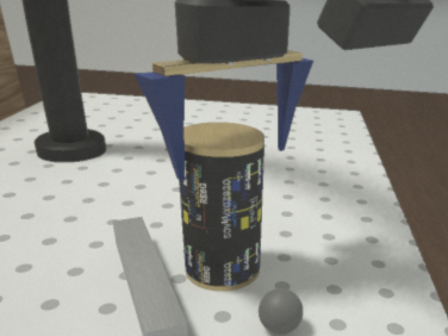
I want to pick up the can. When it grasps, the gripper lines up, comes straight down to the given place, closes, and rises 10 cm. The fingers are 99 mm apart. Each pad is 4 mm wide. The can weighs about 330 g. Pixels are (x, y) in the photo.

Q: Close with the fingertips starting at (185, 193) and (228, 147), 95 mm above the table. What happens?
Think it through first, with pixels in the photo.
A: Way in: clear.
The fingers overlap it by 27 mm from their tips.
Width at the pads: 64 mm
Once gripped, the pads press on it about 10° from head-on.
Weight: about 330 g
Center of mass: (221, 207), 10 mm horizontally from the middle of where it's gripped
The pads can hold that.
Answer: It's held firmly, and lifts cleanly.
